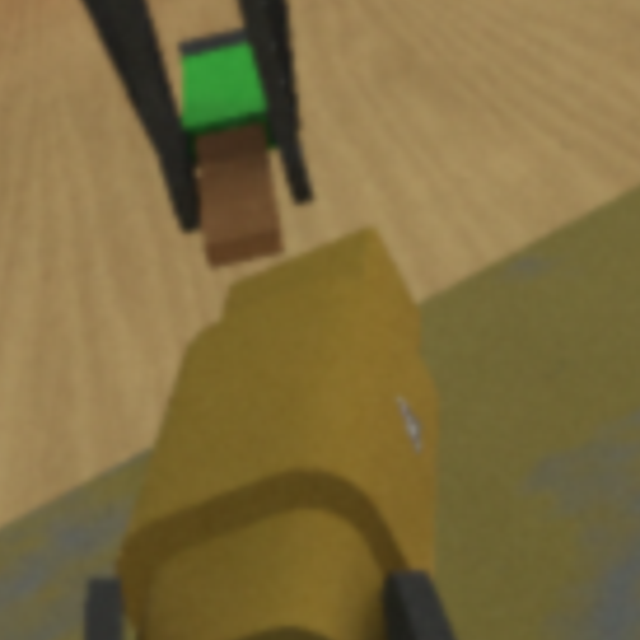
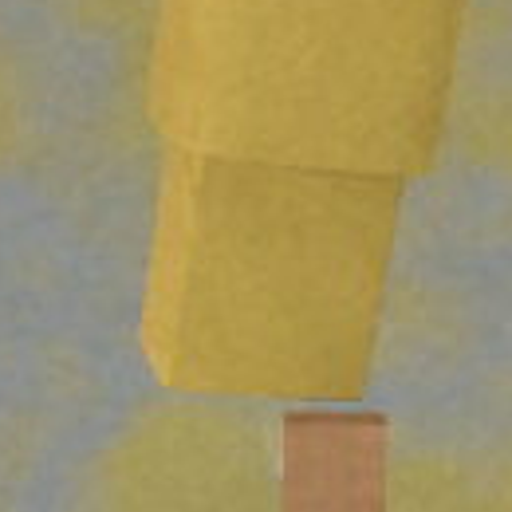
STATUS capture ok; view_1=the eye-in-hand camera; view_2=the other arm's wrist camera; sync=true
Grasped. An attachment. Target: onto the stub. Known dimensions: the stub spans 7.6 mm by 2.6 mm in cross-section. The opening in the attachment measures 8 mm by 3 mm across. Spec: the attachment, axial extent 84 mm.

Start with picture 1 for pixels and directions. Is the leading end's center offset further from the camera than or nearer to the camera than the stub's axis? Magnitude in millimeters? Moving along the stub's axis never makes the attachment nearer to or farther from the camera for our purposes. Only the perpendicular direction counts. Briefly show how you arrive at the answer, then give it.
Picture 1: leading end at (324, 301), stub at (244, 249)
Picture 2: leading end at (248, 370), stub at (334, 417)
Let g be the gap along the axis, d the offset away from picture 1's camera, and s the offset to the right in picture 1
s ≈ 6.9 mm
In picture 1 it looks 5.8 mm out along the axis: 0.4 g + 0.92 d - 0.04 s = 5.8
In picture 2 it looks 3.5 mm out along the axis: 0.94 g + 0.33 d + 0.01 s = 3.5
Solving: g = 1.6 mm, d = 5.9 mm
Answer: Further, 5.9 mm
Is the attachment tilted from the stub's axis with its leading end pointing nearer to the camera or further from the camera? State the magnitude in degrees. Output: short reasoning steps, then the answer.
If it were straight, the attachment would be seen about 25° from end-on
It's seen about 24° from end-on
Its rear end leans 25 - 24 = 1° nearer to the camera, so its leading end points further from the camera
Answer: Further, 1°
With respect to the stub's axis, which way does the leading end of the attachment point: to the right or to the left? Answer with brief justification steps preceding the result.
Leading end at (324, 301)
50 mm back along its center line: (274, 586)
If it were straight, that would be at (383, 595)
The difference has a component of 106.6 px to the left
At about 13.92 px/mm, that's 106.6 / 13.92 = 7.7 mm
Its rear end leans asin(7.7 / 50) = 9° that way, so its leading end points to the right
Answer: Right
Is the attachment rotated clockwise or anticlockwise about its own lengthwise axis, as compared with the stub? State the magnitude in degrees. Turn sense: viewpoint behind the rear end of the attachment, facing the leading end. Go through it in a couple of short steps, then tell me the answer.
Across its leading end, its midline runs from (251, 331) to (399, 270)
Matched to the stub, that would run from (244, 313) to (406, 288)
So it's rolled about 14° anticlockwise
Answer: Anticlockwise, 14°
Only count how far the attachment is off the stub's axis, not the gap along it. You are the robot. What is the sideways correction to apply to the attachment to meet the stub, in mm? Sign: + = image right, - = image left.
-6.9 mm
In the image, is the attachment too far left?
No
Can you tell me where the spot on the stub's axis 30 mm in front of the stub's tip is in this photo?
(260, 394)
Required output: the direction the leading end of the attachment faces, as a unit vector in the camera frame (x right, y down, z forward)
[0.15, -0.29, 0.95]
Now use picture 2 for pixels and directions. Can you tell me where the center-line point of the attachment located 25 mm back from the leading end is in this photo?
(300, 56)
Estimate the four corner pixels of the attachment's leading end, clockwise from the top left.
(136, 338), (326, 351), (366, 404), (161, 391)
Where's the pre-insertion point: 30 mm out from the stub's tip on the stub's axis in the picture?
(340, 12)
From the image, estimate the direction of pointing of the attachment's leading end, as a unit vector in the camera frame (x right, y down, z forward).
[-0.15, 0.96, 0.24]
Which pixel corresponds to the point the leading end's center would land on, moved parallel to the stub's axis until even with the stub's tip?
(248, 388)
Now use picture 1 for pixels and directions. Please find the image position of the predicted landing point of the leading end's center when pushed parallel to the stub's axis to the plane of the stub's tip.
(323, 294)
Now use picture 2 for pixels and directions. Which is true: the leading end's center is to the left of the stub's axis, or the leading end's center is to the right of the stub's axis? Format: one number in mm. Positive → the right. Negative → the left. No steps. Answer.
-6.6
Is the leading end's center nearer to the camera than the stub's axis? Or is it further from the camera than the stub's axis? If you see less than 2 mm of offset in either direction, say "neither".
Further
